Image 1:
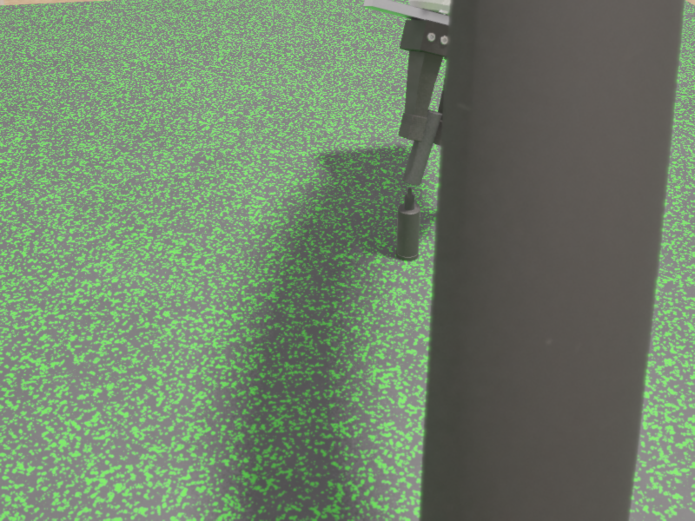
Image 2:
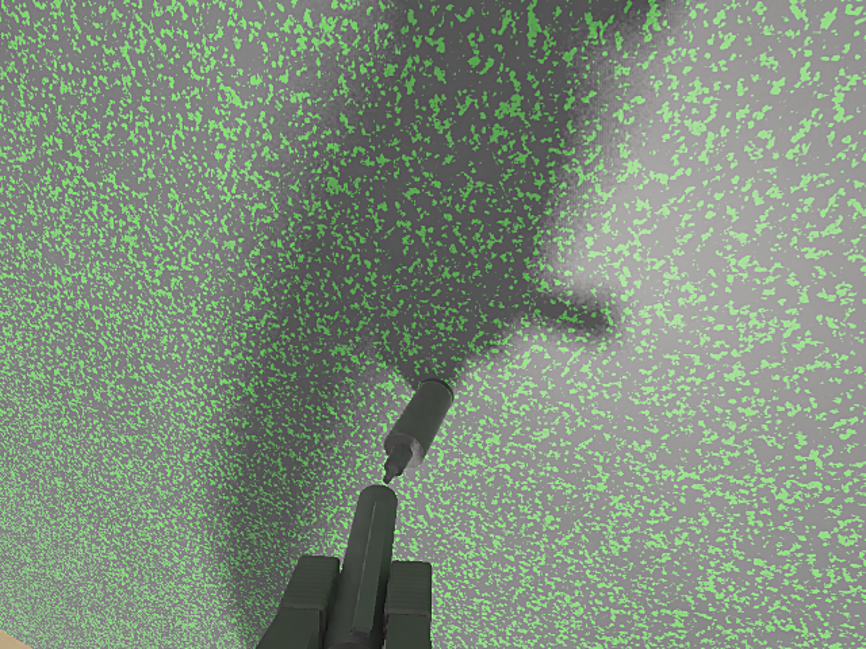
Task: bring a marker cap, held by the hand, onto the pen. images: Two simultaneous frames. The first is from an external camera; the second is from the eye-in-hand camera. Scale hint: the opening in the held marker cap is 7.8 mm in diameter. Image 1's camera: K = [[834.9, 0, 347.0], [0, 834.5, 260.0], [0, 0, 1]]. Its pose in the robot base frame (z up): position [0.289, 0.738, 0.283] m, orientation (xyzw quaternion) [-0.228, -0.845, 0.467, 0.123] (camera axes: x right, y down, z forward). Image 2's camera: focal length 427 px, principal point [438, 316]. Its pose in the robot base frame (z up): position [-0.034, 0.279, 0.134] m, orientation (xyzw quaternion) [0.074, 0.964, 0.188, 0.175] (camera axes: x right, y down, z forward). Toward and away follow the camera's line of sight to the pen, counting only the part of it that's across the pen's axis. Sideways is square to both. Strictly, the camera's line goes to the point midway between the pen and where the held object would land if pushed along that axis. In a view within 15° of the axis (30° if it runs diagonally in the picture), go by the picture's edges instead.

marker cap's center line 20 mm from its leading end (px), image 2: [368, 558]
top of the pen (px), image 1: [409, 188]
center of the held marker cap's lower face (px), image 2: [378, 500]
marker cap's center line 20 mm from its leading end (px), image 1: [420, 150]
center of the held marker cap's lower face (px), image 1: [411, 182]

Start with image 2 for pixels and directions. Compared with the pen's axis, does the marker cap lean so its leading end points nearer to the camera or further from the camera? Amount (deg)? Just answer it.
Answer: 15° further

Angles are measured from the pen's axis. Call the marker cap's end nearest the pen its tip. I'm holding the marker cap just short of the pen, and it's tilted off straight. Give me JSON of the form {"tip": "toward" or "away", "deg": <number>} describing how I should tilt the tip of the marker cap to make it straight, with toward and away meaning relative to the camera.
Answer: {"tip": "toward", "deg": 15}

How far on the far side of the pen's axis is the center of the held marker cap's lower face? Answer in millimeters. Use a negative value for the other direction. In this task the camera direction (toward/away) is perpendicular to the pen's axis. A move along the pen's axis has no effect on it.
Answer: 2.0

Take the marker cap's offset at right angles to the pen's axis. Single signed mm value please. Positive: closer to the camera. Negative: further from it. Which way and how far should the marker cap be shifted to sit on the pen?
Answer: 2.0
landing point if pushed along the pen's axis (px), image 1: [410, 190]
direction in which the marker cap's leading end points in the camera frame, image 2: [-0.01, -0.29, 0.96]
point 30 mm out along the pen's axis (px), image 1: [411, 143]
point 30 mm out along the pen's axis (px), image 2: [333, 573]

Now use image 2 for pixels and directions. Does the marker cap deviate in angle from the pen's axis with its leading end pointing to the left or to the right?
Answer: left

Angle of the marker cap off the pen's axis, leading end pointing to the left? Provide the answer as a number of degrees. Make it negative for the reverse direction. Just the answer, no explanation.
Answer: 14
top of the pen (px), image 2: [385, 481]
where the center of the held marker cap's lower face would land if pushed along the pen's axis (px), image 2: [385, 486]

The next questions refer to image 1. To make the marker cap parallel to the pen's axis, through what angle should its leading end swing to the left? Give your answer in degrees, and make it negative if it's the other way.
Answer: -14

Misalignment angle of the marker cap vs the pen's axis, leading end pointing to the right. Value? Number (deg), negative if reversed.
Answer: -14

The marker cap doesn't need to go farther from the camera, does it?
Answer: Yes, it does.

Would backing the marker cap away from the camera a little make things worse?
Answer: No
